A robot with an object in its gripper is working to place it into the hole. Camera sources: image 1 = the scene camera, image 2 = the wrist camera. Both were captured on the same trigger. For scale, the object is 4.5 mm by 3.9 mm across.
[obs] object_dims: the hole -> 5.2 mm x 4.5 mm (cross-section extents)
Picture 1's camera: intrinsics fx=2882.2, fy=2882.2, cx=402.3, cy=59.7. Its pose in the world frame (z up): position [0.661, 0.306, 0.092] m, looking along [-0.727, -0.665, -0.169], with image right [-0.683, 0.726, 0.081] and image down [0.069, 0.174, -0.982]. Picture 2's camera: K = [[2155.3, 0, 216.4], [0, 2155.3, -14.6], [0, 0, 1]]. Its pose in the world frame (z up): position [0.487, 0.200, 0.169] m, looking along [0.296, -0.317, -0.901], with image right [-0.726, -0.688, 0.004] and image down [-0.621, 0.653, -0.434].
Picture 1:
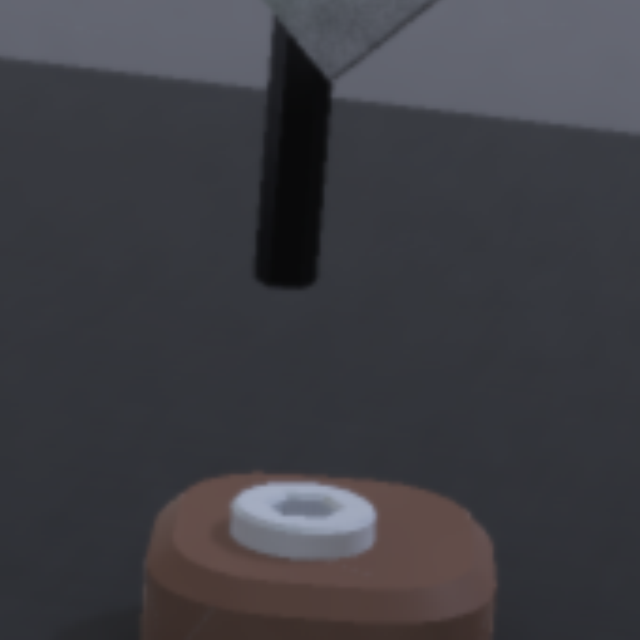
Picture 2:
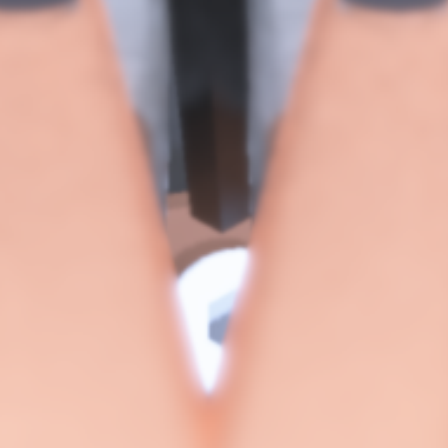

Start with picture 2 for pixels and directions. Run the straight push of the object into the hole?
Not yet. Move the object 1.4 mm to the right and 2.6 mm toward the viewer. Then push it straight in.
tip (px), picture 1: (284, 283)
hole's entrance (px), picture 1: (304, 504)
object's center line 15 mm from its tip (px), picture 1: (300, 77)
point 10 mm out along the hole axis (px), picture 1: (314, 371)
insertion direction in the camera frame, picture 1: [-0.08, 0.98, 0.17]
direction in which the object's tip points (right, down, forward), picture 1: [-0.08, 0.98, 0.20]
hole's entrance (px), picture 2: (240, 319)
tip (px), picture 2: (222, 200)
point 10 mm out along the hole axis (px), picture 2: (242, 274)
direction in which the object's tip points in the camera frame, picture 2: [0.03, 0.43, 0.90]
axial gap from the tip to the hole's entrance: 16.7 mm
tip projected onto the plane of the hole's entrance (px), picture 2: (220, 283)
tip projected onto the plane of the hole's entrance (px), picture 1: (267, 507)
